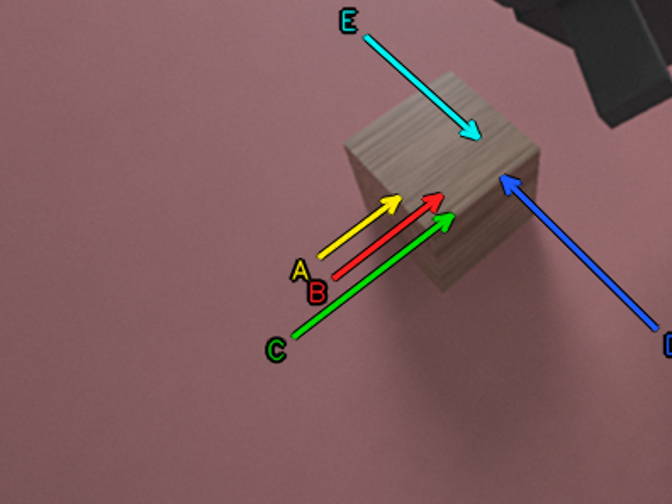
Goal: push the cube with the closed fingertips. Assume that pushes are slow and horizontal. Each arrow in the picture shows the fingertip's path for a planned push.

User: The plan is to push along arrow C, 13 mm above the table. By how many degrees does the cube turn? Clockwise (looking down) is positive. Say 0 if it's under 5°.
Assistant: -28
